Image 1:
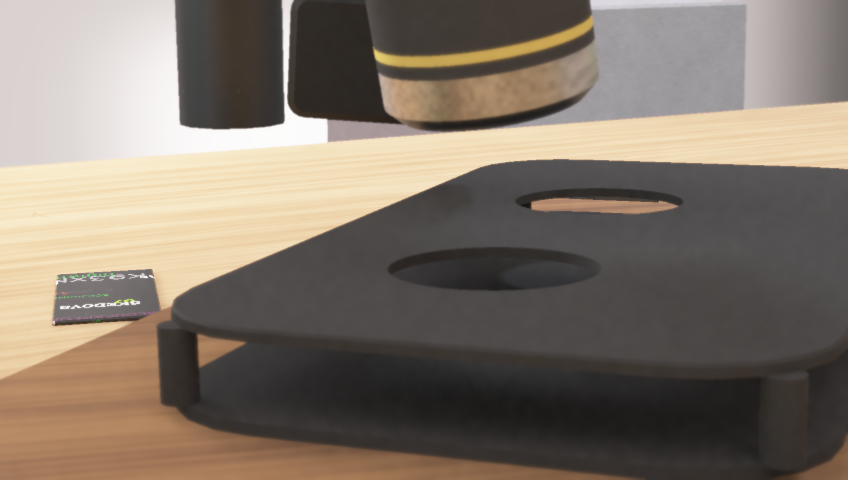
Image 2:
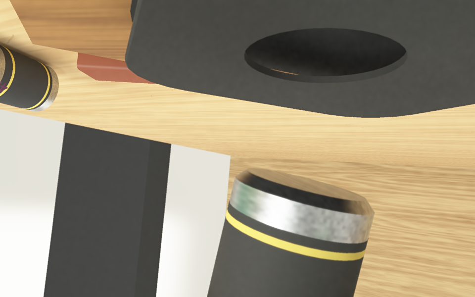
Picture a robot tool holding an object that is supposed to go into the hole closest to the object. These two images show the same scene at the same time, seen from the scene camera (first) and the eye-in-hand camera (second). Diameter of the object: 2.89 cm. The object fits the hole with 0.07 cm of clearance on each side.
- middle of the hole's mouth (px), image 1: (494, 267)
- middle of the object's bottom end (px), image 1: (493, 104)
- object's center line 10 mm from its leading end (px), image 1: (482, 30)
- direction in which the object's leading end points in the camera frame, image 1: [0.16, 0.93, 0.32]
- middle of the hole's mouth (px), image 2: (321, 61)
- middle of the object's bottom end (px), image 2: (304, 182)
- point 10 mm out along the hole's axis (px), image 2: (318, 111)
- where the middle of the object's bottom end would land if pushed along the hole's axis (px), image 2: (311, 72)
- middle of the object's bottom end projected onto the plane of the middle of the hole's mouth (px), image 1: (494, 277)
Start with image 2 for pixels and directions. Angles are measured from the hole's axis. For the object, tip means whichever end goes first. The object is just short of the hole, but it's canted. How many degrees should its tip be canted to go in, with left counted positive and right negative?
+10°
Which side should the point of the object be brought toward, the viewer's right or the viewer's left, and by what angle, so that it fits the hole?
The viewer's left, 10°
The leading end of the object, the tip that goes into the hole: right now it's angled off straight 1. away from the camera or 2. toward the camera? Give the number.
2
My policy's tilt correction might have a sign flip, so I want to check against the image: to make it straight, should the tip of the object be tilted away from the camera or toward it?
The tip should be tilted away from the camera.
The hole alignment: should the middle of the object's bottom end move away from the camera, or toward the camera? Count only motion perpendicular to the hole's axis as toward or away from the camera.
toward
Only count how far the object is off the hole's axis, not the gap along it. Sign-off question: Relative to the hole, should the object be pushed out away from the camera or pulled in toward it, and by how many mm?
In toward the camera, 6.8 mm
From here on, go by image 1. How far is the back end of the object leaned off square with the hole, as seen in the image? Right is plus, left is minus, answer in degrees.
-8°
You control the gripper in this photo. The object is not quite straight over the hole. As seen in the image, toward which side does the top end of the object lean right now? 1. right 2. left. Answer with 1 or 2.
2
